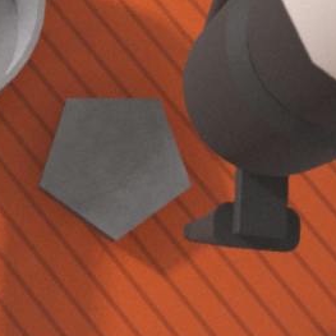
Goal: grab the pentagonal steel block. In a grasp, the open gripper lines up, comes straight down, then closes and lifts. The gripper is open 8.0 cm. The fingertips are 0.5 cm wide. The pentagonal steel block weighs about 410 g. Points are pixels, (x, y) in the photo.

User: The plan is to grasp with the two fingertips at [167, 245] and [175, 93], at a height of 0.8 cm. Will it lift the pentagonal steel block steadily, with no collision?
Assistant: No.
